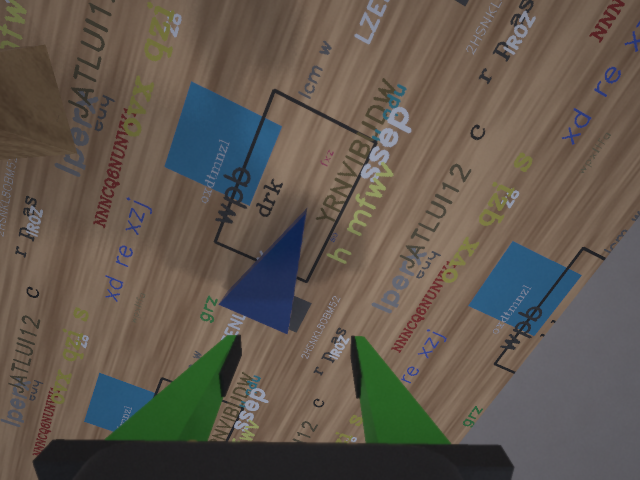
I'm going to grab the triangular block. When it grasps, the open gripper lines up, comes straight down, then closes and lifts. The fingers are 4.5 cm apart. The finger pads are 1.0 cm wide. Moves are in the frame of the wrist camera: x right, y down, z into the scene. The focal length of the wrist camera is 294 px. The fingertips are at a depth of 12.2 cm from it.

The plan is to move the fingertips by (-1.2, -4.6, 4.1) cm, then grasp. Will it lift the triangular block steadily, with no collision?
Yes.

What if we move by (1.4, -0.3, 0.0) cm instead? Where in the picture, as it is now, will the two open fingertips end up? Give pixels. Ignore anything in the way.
(274, 337) and (383, 339)

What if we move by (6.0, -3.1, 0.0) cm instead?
(386, 270) and (495, 271)

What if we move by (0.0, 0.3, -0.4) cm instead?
(238, 356) and (351, 358)

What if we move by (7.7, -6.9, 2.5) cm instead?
(410, 188) and (500, 189)

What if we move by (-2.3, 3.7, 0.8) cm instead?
(193, 422) and (295, 423)

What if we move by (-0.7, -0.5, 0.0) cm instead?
(225, 332) and (333, 334)

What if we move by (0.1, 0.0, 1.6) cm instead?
(252, 333) and (349, 334)
